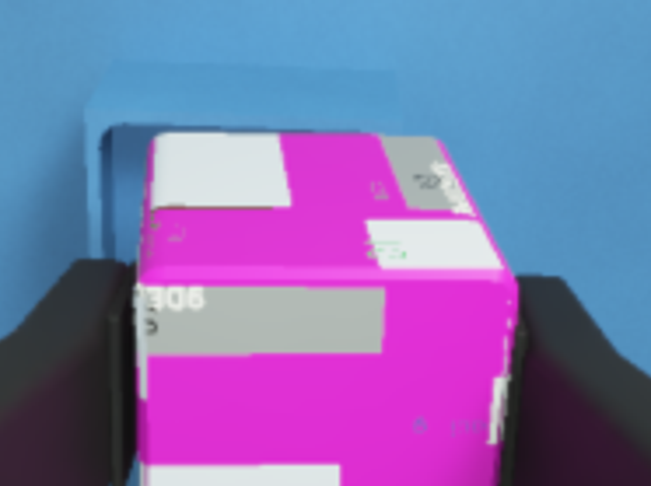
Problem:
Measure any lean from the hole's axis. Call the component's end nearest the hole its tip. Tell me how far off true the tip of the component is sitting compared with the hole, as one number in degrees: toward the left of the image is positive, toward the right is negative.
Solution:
5°
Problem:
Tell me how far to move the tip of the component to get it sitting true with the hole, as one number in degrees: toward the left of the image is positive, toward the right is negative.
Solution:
-5°
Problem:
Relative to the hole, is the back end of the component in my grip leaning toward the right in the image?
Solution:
Yes
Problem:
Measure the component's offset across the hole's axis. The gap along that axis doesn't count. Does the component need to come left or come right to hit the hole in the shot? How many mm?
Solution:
Left, 6.4 mm
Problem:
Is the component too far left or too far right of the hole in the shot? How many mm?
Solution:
Right, 6.4 mm
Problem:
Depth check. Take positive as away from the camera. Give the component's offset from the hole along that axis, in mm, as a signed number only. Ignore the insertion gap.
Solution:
-3.8
